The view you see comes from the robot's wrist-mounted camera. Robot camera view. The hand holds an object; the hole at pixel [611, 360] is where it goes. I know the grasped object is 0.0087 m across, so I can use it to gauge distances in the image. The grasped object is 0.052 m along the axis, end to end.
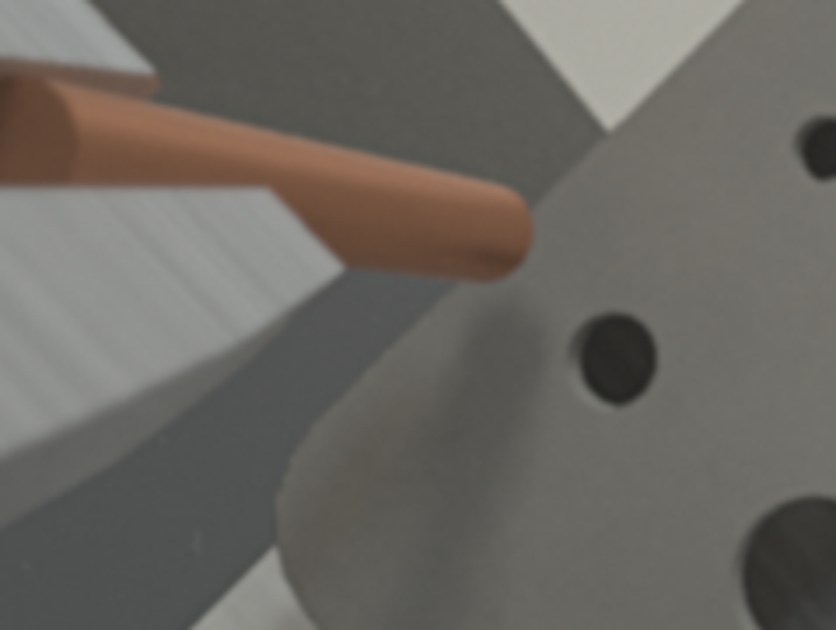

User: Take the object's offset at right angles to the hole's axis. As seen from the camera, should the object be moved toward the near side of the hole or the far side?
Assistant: near
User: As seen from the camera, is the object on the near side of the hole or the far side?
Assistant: far
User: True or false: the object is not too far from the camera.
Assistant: False
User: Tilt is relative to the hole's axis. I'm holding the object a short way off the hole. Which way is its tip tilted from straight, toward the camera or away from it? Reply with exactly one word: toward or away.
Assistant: toward
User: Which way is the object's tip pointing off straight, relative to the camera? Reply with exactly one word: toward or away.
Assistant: toward
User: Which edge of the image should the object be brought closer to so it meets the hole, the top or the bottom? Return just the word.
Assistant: bottom
